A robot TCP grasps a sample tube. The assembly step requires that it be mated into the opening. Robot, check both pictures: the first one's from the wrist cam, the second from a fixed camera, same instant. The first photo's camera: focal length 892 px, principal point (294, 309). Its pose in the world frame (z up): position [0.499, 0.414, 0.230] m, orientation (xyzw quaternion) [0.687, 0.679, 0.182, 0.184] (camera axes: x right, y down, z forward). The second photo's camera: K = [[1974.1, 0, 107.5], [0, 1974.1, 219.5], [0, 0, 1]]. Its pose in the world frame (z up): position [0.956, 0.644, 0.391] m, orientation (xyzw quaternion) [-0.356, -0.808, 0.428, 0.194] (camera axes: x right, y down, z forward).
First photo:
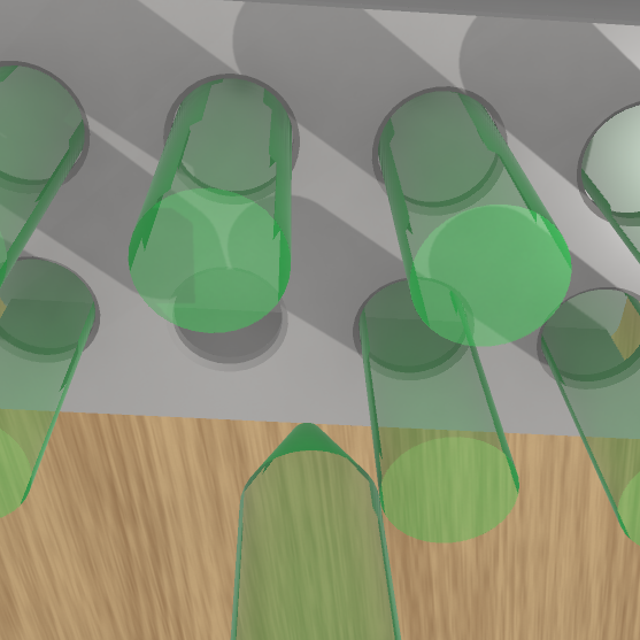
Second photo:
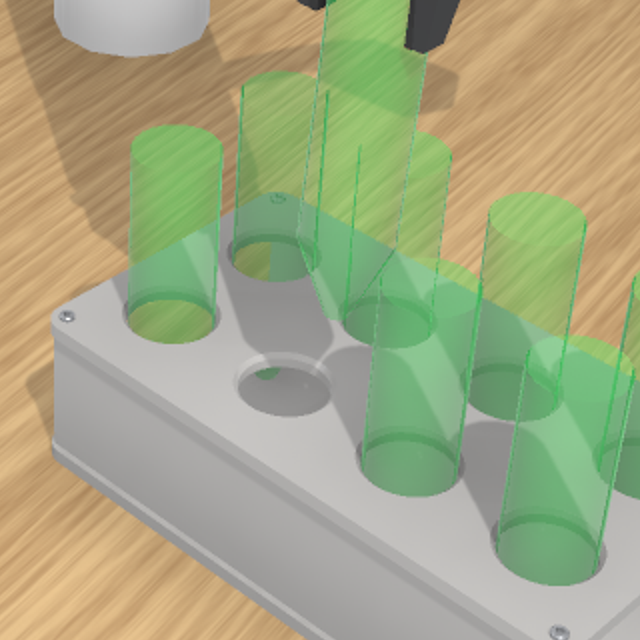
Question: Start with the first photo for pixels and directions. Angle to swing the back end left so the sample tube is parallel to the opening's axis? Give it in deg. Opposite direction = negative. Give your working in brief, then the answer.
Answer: Tip at (306, 435)
50 mm back along its center line: (314, 624)
If it were straight, that would be at (310, 638)
The difference has a component of 2.6 px right
At about 6.53 px/mm, that's 2.6 / 6.53 = 0.4 mm
Its back end leans asin(0.4 / 50) = 0° that way
Answer: 0
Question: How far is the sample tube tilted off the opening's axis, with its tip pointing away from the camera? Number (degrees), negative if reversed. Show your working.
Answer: Tip at (306, 435)
50 mm back along its center line: (314, 624)
If it were straight, that would be at (310, 638)
The difference has a component of 13.9 px closer to the camera
At about 4.49 px/mm, that's 13.9 / 4.49 = 3.1 mm
Its back end leans asin(3.1 / 50) = 4° that way, so its tip points farther from the camera
Answer: 4
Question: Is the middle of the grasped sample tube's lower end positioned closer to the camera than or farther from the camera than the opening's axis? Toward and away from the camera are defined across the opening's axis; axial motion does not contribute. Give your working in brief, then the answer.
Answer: The first photo: tip at (306, 435), opening at (227, 321)
The second photo: tip at (335, 313), opening at (284, 383)
Let g be the gap along the axis, d the offset away from the first photo's camera, and s the offset to the right in the first photo
s ≈ 18.6 mm
In the first photo it looks 21.0 mm out along the axis: 0.52 g + 0.85 d - 0.07 s = 21.0
In the second photo it looks 19.0 mm out along the axis: 0.78 g - 0.48 d - 0.39 s = 19.0
Solving: g = 36.2 mm, d = 4.1 mm
Answer: farther
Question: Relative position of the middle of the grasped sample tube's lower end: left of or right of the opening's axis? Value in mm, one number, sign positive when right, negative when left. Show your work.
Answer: Tip at (306, 435), opening at (227, 321)
Gap along the axis ≈ 36.3 mm
Pushed straight in, it lands at (305, 340)
Its miss has a component of 78.8 px right
Scale that way ≈ 4.24 px/mm
Offset = 78.8 / 4.24 = 18.6 mm
Answer: 18.6
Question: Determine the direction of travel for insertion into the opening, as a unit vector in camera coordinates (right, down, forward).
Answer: [0.00, -0.50, 0.87]
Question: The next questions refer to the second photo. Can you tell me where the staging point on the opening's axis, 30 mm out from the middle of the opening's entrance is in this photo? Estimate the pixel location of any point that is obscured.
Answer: (291, 295)
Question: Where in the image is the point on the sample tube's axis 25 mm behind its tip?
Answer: (347, 231)
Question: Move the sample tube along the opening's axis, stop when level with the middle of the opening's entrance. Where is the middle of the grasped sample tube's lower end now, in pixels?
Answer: (325, 422)
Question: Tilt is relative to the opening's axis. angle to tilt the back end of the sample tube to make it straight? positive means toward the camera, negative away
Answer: +2°
